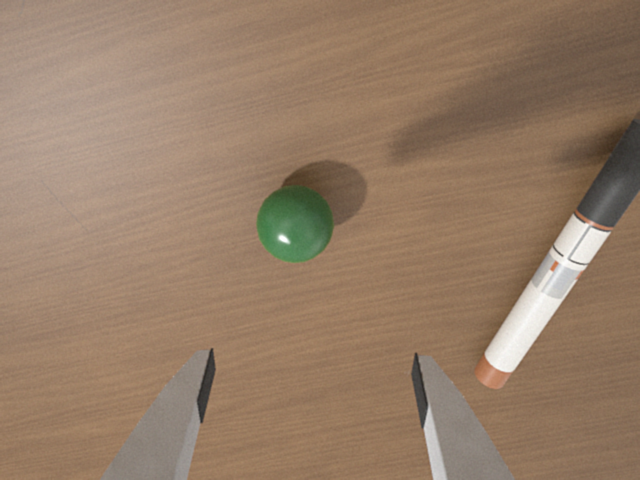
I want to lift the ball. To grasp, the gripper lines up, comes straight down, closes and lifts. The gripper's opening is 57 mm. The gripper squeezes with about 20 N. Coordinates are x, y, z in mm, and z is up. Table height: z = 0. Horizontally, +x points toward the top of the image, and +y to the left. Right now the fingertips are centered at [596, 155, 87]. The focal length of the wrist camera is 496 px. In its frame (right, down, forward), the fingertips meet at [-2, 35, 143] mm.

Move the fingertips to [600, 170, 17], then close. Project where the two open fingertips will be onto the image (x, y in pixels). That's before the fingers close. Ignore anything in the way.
[208, 222] and [349, 226]

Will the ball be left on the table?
No.

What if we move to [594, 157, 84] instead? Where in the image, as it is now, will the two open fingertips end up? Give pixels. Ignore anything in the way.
[211, 354] and [403, 359]

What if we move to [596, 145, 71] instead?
[255, 321] and [436, 325]

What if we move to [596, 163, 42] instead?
[216, 266] and [372, 270]

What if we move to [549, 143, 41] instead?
[276, 356] and [413, 359]

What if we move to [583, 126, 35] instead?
[316, 283] and [462, 286]

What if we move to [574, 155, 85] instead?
[224, 402] and [404, 407]

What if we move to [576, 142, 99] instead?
[259, 439] and [455, 443]
